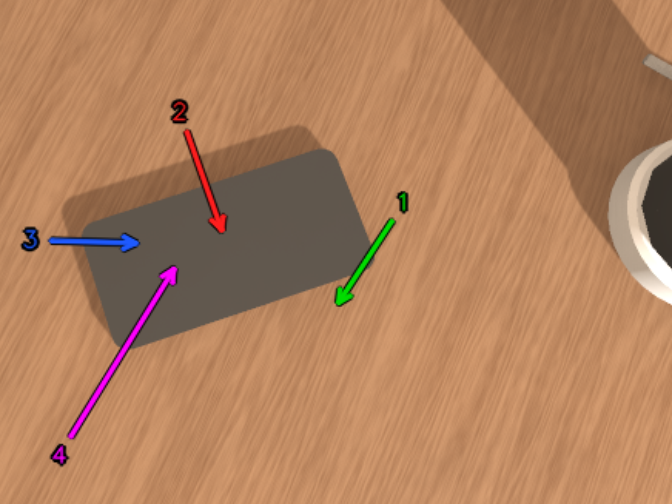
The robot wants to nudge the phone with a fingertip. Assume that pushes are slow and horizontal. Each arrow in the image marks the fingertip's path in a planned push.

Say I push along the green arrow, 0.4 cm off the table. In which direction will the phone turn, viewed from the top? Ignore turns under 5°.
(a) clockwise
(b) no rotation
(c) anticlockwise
a
